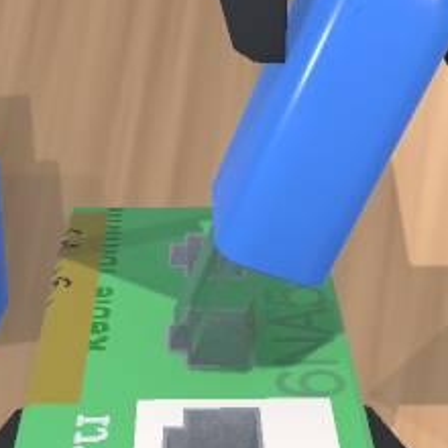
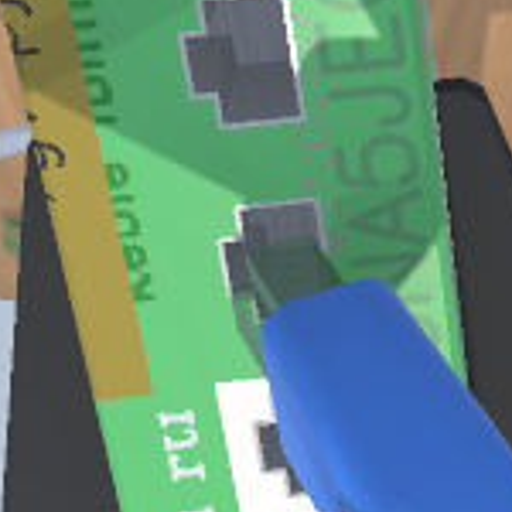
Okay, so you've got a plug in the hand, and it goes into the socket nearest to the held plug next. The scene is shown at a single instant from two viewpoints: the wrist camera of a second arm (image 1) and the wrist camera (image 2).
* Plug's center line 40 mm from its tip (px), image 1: [360, 35]
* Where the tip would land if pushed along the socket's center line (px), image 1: [216, 347]
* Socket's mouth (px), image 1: [218, 336]
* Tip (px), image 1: [216, 335]
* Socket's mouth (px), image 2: [286, 261]
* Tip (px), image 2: [286, 291]

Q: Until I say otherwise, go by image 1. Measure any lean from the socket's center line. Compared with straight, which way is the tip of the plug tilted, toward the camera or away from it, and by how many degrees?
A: Away from the camera, 4°

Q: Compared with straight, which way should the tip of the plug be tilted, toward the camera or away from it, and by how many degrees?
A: Toward the camera, 4°
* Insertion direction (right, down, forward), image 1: [0.00, 0.89, 0.46]
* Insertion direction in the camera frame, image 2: [-0.03, -0.47, 0.88]

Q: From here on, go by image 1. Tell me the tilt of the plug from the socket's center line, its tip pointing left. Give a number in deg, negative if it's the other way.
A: 21

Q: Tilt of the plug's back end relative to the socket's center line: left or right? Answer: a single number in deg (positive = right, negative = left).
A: 21
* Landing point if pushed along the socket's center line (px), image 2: [287, 283]

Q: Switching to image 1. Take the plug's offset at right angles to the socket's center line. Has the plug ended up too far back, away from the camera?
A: No

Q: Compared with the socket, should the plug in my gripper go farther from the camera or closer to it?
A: It should go farther from the camera.
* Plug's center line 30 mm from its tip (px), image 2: [395, 461]
